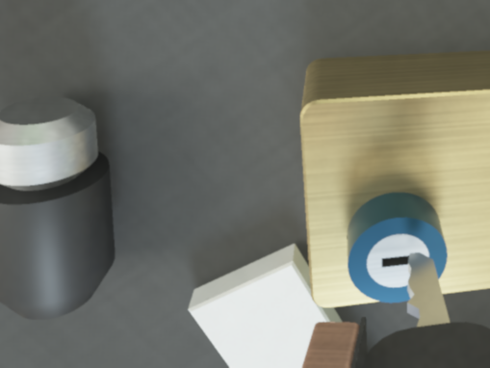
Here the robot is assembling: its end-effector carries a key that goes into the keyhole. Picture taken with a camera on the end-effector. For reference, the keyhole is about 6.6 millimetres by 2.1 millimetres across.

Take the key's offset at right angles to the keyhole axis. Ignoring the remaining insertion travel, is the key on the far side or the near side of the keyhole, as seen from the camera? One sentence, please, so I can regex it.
It is on the near side.
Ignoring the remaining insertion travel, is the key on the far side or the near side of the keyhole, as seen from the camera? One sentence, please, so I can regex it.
It is on the near side.
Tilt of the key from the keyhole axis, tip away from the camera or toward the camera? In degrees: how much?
Away, 5°
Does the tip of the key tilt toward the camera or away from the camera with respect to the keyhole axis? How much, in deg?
Away, 5°
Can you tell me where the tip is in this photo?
(414, 257)
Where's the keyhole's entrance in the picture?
(398, 260)
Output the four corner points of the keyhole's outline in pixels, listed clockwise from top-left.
(381, 258), (414, 254), (414, 263), (381, 267)
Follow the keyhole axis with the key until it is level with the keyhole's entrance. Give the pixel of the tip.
(412, 248)
